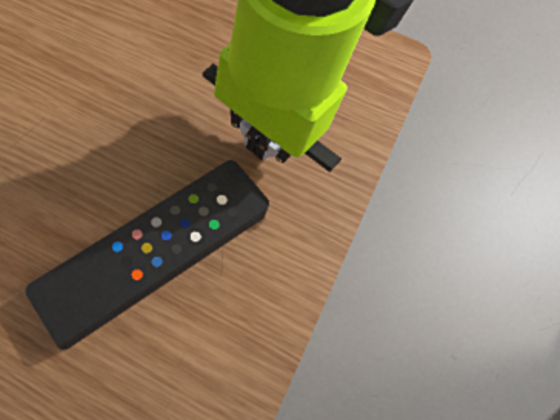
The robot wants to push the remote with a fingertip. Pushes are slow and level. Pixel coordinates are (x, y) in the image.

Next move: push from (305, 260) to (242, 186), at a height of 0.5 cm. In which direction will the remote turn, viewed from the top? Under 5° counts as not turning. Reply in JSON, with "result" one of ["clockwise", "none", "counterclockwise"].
{"result": "counterclockwise"}
